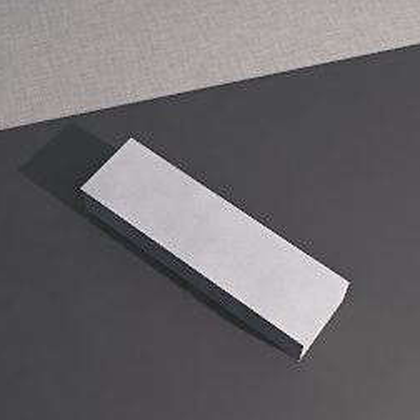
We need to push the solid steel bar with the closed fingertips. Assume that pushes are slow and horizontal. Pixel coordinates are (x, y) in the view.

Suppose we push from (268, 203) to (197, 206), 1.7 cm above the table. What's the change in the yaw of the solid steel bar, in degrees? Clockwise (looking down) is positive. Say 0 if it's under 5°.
-13
